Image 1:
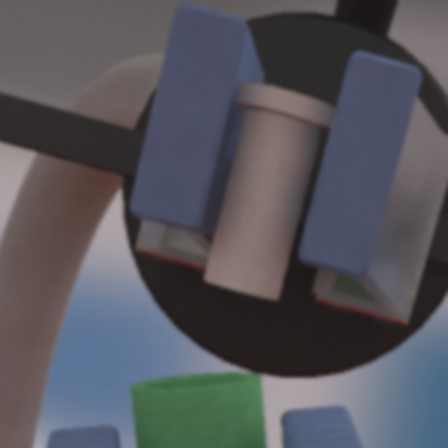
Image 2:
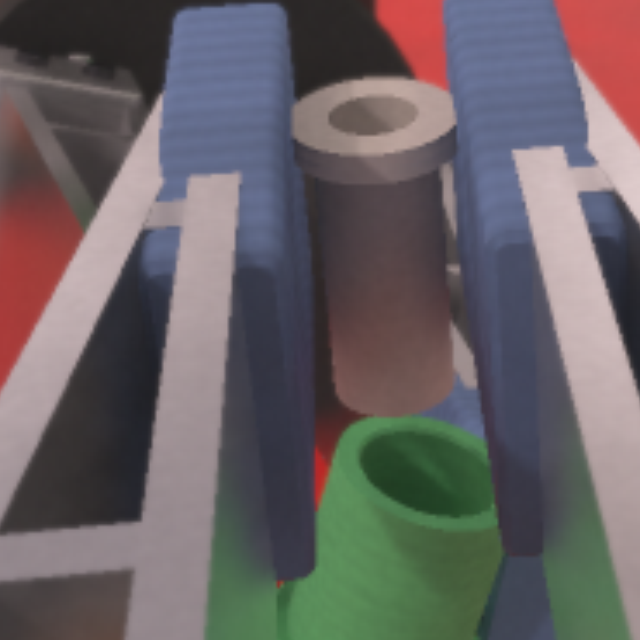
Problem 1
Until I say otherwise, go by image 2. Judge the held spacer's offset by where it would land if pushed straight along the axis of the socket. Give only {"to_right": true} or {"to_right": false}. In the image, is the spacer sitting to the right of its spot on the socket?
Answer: {"to_right": false}

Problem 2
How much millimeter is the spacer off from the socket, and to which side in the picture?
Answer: 4.2 mm to the left

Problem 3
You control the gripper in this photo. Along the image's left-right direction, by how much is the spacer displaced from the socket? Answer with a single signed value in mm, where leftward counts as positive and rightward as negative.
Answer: +4.2 mm

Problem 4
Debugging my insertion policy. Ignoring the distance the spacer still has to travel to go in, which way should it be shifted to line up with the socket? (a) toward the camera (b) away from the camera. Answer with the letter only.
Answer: b

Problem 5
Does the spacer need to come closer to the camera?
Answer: No.

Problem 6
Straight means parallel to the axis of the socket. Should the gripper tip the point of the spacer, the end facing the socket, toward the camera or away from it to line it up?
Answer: Toward the camera

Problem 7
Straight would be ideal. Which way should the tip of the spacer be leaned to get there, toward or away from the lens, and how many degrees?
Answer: Toward the lens, 6°

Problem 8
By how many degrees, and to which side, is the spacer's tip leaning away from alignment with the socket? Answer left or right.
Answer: 18 degrees, right
